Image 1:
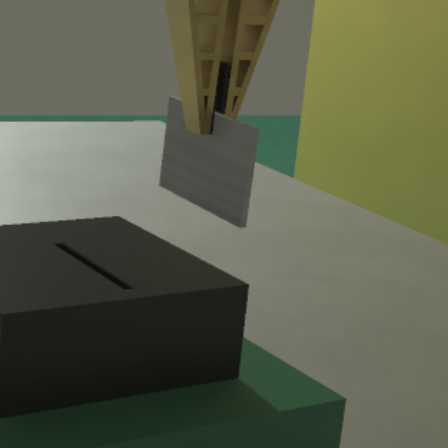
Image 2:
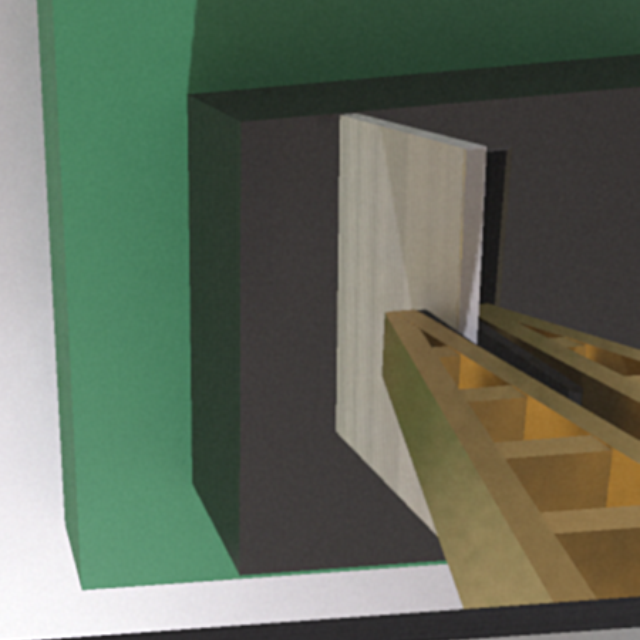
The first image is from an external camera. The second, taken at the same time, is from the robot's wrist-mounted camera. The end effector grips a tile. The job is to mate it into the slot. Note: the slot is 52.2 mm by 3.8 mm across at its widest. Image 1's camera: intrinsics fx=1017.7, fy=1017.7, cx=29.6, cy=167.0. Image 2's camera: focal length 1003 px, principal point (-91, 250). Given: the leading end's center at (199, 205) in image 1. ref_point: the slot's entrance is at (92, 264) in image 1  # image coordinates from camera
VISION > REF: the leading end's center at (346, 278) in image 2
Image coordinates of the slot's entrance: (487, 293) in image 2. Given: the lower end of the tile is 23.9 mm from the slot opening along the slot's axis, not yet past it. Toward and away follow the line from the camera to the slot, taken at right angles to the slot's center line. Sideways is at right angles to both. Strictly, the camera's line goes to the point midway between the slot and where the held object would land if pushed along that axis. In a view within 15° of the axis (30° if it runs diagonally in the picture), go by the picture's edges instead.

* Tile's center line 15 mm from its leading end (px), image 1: (205, 166)
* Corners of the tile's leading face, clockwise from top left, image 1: (159, 185), (164, 185), (245, 227), (239, 228)
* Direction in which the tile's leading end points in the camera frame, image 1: [-0.08, 0.96, 0.26]
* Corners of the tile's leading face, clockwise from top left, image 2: (339, 115), (356, 113), (351, 429), (335, 431)
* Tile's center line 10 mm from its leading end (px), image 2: (374, 296)
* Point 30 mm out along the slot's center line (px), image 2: (594, 357)
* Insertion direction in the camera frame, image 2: [0.01, -0.28, 0.96]
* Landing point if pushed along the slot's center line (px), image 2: (291, 236)
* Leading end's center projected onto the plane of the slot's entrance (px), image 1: (193, 267)
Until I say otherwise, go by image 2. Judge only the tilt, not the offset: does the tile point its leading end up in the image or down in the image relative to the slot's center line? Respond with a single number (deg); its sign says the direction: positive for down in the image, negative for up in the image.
2
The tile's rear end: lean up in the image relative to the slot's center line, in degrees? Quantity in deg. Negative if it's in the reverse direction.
2
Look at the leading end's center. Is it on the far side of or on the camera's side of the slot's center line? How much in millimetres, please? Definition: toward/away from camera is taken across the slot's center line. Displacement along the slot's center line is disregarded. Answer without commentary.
Camera's side, 36.4 mm
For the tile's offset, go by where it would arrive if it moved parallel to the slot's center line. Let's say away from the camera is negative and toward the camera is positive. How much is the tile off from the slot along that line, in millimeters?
+36.4 mm
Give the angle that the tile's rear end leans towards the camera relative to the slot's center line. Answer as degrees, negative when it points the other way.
1
